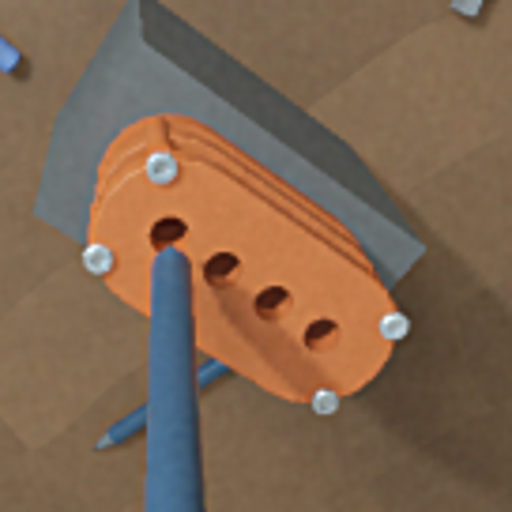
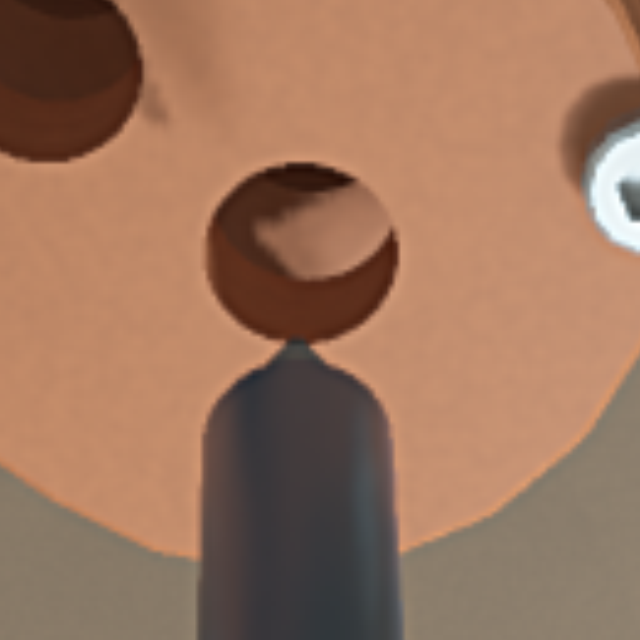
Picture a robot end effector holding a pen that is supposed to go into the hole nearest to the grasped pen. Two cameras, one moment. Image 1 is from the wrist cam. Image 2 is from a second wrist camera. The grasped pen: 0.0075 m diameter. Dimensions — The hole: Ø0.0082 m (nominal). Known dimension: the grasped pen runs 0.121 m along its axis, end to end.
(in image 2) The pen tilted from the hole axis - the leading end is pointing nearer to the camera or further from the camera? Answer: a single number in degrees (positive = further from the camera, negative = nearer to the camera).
2
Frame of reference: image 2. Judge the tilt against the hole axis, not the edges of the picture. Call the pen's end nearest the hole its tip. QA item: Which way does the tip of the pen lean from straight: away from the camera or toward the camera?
The tip leans 2° away from the camera.
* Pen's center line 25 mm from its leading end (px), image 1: [172, 304]
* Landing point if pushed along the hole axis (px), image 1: [169, 232]
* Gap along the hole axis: 7.2 mm
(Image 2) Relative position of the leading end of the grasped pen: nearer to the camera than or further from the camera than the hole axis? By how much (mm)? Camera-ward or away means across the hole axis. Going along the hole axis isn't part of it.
0.7 mm further
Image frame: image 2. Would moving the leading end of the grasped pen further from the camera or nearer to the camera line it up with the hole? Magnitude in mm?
0.7 mm nearer
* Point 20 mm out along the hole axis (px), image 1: [174, 275]
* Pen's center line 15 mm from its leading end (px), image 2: [298, 505]
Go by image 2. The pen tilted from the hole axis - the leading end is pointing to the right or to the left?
Left
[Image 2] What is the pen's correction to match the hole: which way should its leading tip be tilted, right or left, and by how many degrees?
Right, 2 degrees
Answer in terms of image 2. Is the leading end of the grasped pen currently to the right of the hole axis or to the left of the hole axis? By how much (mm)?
0.1 mm right
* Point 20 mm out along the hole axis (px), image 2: [284, 474]
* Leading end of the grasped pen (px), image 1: [171, 246]
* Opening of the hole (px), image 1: [169, 235]
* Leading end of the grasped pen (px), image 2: [295, 344]
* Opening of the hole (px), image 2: [301, 254]
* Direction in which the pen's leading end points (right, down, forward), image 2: [0.03, -0.57, 0.82]
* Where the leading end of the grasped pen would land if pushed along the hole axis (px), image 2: [301, 269]
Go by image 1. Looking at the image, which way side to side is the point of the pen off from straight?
Right
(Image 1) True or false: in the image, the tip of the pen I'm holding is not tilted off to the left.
True
